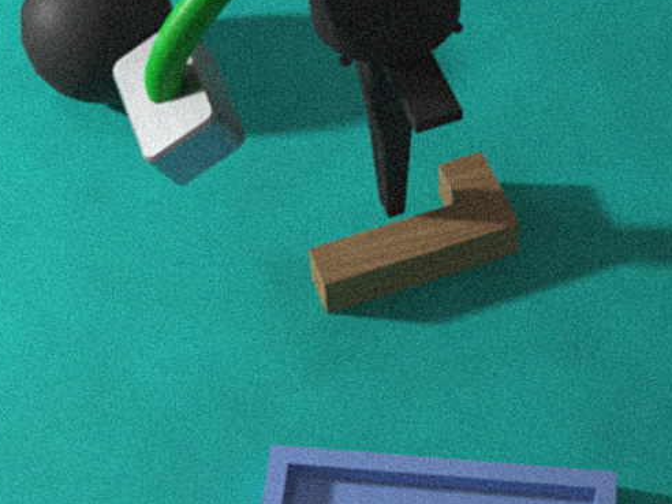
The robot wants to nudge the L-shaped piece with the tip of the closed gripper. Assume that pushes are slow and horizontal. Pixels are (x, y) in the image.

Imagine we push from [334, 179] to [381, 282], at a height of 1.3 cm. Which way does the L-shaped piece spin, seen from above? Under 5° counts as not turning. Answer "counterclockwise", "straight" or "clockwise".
counterclockwise
